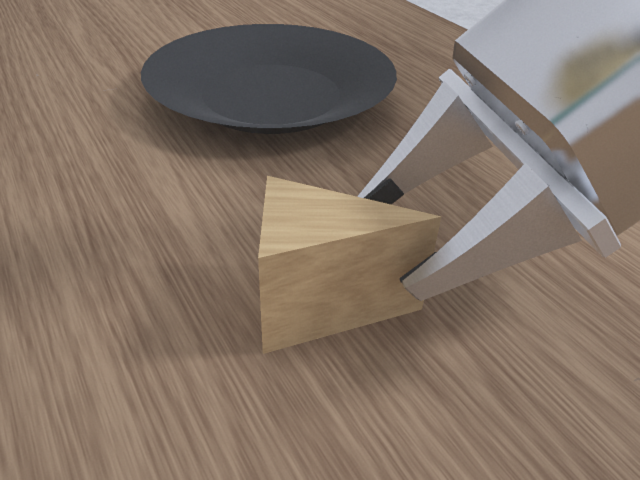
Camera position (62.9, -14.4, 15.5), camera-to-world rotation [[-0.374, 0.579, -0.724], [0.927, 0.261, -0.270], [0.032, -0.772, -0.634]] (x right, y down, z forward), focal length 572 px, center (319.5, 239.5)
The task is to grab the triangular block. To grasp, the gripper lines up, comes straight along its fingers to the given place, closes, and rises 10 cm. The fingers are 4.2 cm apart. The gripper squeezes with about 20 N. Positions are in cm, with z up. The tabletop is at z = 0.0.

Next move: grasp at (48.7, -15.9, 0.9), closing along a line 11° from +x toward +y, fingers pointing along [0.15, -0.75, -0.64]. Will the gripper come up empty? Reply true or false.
false
